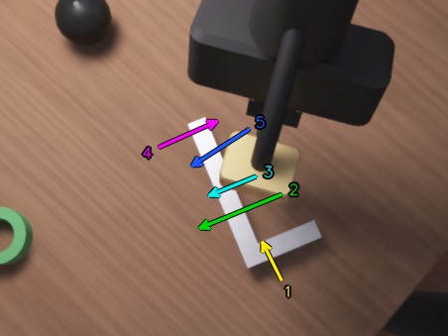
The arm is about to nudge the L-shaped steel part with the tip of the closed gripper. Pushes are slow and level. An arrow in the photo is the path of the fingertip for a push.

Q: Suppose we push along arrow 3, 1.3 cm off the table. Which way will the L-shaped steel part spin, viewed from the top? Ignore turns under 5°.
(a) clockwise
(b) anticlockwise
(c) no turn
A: b
